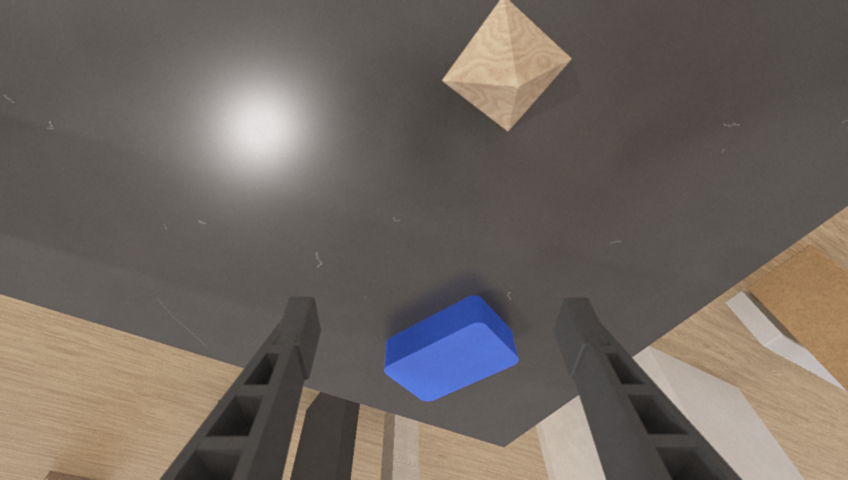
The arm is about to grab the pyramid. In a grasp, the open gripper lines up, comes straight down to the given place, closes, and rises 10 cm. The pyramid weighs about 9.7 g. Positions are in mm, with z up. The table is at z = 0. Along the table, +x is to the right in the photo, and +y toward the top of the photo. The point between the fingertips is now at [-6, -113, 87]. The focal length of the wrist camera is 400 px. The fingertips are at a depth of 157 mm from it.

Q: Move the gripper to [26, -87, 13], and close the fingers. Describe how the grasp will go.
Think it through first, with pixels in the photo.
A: Open fingertips: [403, 166] and [589, 169]
Their height above the table: 13 mm
Way in: clear.
Between the pads: nothing. They close 21 mm to the side of it.
Answer: The fingers miss it, and close on air.
